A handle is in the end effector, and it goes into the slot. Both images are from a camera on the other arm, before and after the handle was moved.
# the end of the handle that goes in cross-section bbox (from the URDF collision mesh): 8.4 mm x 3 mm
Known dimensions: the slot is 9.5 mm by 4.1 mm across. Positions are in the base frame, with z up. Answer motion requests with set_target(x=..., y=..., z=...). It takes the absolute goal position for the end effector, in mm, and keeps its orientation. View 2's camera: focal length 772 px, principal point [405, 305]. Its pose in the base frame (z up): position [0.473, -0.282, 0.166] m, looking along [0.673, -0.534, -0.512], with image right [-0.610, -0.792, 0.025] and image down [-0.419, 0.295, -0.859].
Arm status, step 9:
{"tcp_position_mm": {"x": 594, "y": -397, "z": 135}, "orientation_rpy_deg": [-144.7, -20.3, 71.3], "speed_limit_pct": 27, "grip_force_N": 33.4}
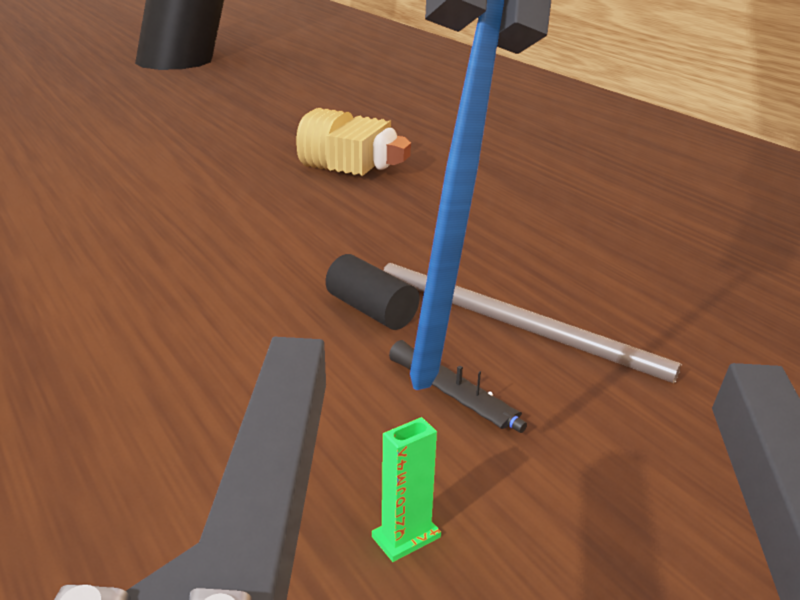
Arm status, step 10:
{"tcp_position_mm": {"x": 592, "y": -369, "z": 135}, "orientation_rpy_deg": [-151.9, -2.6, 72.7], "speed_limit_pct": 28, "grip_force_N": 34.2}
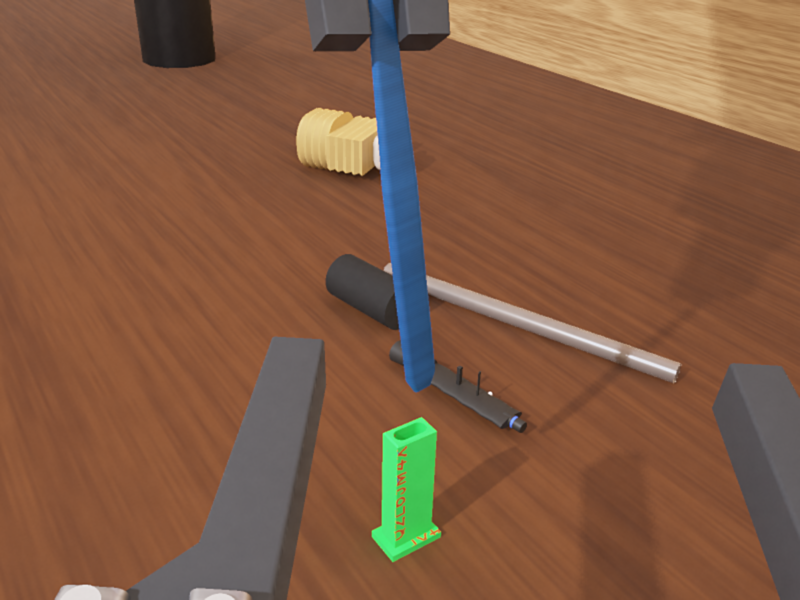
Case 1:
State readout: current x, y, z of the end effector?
{"x": 592, "y": -369, "z": 135}
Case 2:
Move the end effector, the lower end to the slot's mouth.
set_target(x=591, y=-365, z=123)
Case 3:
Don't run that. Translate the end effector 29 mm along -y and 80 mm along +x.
set_target(x=672, y=-398, z=135)
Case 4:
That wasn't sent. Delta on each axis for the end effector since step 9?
{"x": -2, "y": 28, "z": 0}
